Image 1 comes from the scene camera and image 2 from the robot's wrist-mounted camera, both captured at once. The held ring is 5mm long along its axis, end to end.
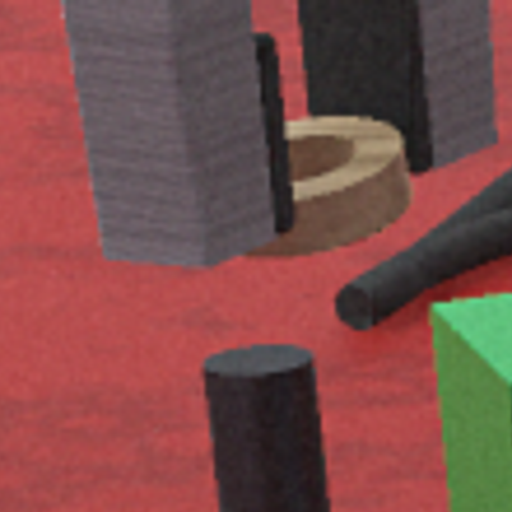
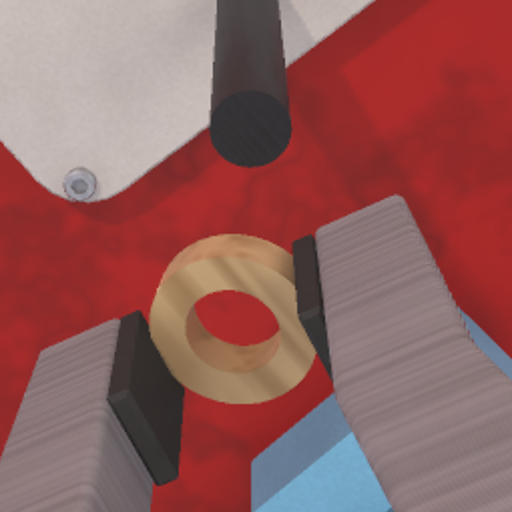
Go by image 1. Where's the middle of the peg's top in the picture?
[257, 359]

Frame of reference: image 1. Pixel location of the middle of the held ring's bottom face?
[308, 216]

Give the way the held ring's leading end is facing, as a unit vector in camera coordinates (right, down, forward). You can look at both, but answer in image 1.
[0.13, 0.83, 0.54]

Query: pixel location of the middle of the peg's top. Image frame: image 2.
[250, 129]

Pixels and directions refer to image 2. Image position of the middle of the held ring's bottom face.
[239, 305]

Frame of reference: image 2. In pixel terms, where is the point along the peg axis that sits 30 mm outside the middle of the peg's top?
[253, 254]

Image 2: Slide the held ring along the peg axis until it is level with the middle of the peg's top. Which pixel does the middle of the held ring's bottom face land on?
[239, 242]

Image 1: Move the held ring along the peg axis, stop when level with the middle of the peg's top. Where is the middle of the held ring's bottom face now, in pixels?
[327, 394]

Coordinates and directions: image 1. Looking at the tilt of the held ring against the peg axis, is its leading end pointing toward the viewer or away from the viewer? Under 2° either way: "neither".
away

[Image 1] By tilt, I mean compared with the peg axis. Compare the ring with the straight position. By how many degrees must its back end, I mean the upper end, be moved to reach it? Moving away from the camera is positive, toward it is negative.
+7.5°

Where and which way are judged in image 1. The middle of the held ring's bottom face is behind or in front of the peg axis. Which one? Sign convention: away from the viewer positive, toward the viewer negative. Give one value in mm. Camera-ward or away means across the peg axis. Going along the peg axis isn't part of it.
-12

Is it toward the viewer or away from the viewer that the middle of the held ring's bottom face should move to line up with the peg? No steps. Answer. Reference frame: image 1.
away

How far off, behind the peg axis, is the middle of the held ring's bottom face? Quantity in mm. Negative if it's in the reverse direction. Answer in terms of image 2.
+13

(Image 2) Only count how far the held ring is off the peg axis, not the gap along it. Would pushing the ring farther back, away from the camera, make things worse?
Yes

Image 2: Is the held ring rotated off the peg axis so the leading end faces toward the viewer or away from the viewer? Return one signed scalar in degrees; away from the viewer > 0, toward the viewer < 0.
-4.0
